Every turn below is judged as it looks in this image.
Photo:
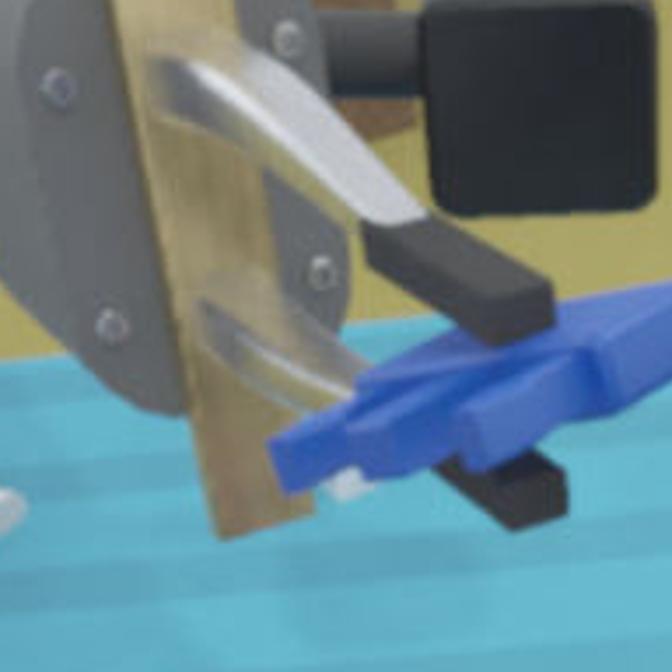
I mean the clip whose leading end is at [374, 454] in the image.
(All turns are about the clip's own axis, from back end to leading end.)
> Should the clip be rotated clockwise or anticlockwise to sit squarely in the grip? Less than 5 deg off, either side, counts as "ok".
clockwise
